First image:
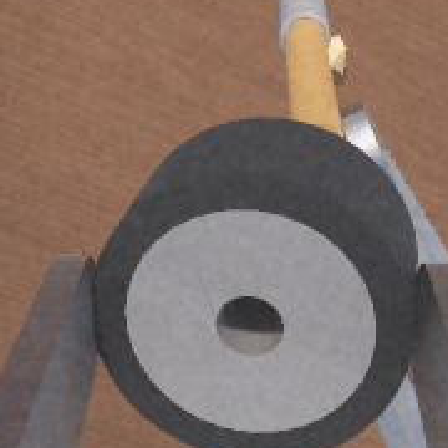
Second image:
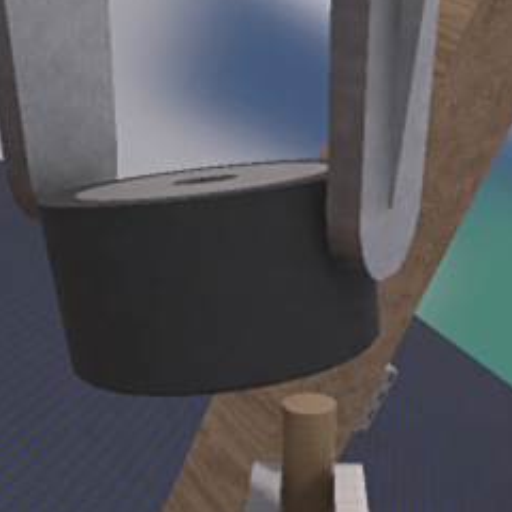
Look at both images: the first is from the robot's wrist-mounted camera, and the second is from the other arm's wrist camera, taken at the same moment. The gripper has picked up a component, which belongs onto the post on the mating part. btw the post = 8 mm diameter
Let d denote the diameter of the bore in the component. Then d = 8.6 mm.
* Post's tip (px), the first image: (318, 148)
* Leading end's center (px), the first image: (273, 253)
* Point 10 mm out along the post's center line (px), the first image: (321, 174)
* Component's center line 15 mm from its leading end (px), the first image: (257, 302)
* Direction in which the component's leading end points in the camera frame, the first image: [0.12, -0.44, 0.89]
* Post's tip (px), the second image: (309, 403)
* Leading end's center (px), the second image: (228, 348)
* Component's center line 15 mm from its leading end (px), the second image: (211, 233)
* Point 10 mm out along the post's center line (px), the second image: (311, 338)
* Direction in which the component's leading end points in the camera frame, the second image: [0.10, 0.91, 0.41]
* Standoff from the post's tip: 11.0 mm
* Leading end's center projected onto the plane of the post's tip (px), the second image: (229, 423)
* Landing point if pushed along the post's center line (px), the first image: (273, 222)

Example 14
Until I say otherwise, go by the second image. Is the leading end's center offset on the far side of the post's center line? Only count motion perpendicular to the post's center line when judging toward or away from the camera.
No

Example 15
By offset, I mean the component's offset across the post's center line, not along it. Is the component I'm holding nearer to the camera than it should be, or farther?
It's nearer than it should be.

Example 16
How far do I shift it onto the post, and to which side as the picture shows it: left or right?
11.4 mm to the right

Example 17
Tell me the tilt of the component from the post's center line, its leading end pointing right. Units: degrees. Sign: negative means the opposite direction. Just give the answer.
+7

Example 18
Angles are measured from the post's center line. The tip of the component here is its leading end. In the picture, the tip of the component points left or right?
right

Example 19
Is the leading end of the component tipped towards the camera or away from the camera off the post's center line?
Towards
